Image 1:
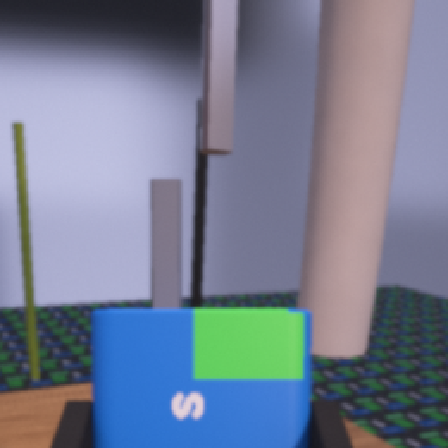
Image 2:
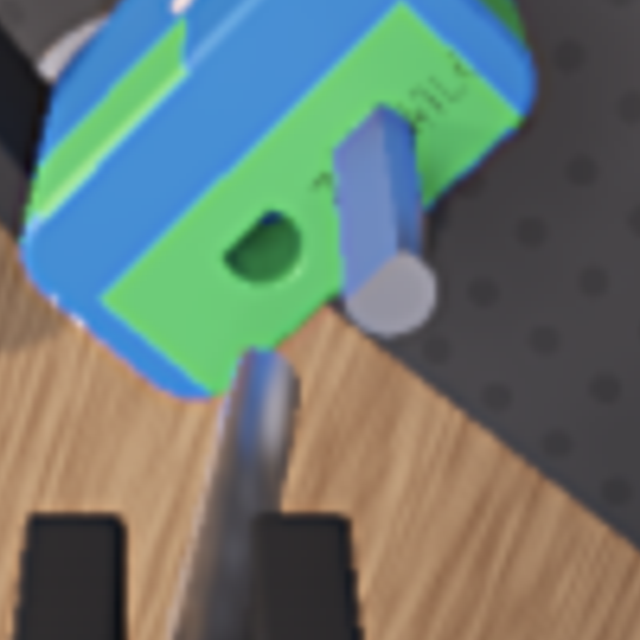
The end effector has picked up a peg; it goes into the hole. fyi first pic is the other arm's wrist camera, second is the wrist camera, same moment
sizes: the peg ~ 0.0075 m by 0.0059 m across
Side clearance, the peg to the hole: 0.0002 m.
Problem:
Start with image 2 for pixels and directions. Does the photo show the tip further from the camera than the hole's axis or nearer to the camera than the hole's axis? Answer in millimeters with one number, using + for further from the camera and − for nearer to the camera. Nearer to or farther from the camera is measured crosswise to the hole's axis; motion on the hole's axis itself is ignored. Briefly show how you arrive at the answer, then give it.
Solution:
Image 2: tip at (255, 389), hole at (263, 248)
Image 1: tip at (215, 151), hole at (226, 314)
Let g be the gap along the axis, d the offset away from image 2's camera, and s the offset to the right in image 2
s ≈ -0.7 mm
In image 2 it looks 11.3 mm out along the axis: 0.42 g + 0.91 d = 11.3
In image 1 it looks 37.5 mm out along the axis: 1.0 g - 0.05 d - 0.05 s = 37.5
Solving: g = 37.2 mm, d = -4.8 mm
Final answer: -4.8
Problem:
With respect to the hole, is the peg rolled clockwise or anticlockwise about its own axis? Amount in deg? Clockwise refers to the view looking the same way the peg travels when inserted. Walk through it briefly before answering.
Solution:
Across its tip, its midline runs from (221, 378) to (290, 401)
Matched to the hole, that would run from (229, 365) to (281, 413)
So it's rolled about 26° anticlockwise
Final answer: Anticlockwise, 26 degrees
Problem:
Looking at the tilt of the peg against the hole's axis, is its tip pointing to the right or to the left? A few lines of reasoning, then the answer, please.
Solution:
Tip at (255, 389)
30 mm back along its center line: (215, 573)
If it were straight, that would be at (256, 593)
The difference has a component of 40.1 px to the left
At about 14.36 px/mm, that's 40.1 / 14.36 = 2.8 mm
Its rear end leans asin(2.8 / 30) = 5° that way, so its tip points to the right
Final answer: Right
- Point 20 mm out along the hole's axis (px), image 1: (227, 231)
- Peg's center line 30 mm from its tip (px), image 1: (220, 8)
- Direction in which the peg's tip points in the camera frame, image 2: [0.09, -0.50, 0.86]
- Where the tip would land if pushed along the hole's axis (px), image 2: (255, 203)
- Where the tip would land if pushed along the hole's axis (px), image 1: (215, 313)
